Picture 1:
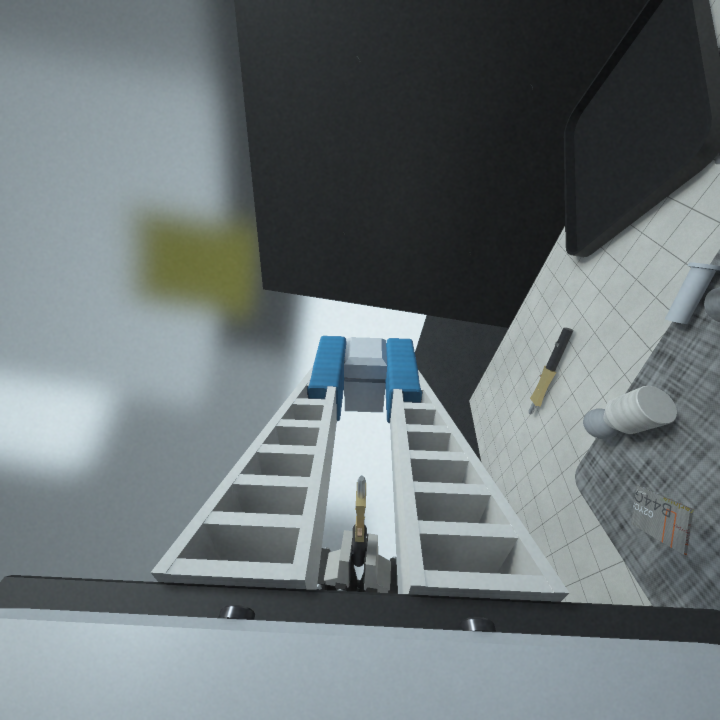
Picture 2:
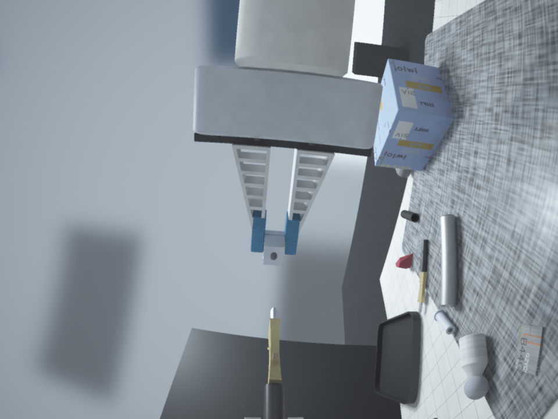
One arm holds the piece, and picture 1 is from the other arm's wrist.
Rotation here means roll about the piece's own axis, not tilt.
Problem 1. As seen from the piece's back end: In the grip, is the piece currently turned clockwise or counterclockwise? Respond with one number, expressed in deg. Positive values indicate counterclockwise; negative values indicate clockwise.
-5
